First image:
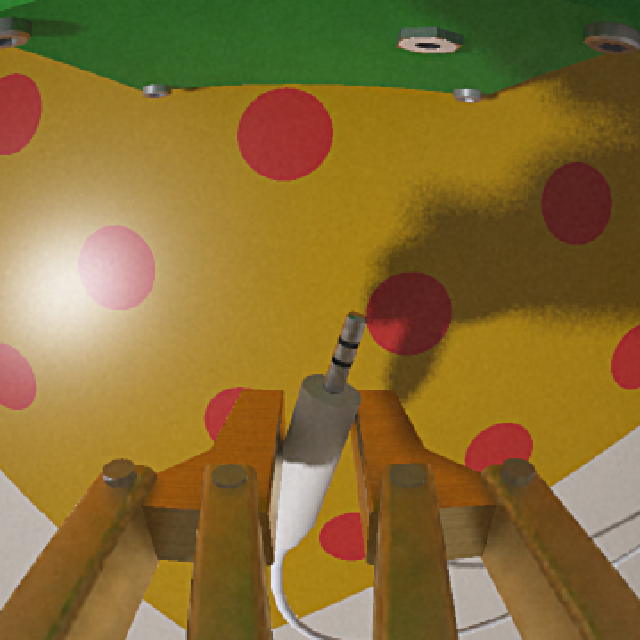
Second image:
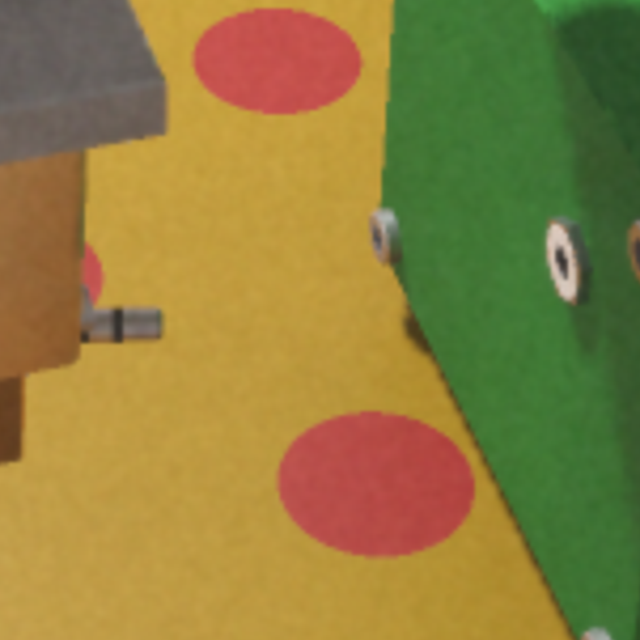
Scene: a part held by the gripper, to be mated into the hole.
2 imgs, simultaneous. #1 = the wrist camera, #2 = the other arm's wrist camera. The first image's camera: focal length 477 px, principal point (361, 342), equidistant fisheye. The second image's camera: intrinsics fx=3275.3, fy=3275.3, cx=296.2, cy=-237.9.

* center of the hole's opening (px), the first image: (428, 45)
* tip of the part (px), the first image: (357, 314)
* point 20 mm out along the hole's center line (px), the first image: (421, 184)
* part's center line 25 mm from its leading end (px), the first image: (314, 442)
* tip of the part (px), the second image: (163, 324)
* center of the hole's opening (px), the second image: (562, 261)
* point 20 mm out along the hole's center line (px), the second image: (380, 297)
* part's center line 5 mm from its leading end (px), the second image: (114, 325)
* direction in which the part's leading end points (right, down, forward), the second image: [1.00, -0.01, 0.03]
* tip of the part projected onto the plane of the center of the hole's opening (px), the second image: (531, 252)
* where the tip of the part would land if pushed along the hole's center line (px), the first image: (368, 49)

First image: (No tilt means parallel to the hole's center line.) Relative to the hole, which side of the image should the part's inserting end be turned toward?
Left

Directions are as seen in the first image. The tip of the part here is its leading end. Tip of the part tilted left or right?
Right

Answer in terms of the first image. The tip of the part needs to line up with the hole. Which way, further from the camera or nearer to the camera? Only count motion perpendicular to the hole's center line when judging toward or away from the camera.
nearer

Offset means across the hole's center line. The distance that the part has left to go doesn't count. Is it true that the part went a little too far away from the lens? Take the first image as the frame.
Yes

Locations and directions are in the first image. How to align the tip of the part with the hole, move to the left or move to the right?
right

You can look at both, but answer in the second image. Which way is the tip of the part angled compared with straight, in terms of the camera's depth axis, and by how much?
Toward the camera, 13°

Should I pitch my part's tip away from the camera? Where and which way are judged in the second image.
Yes.
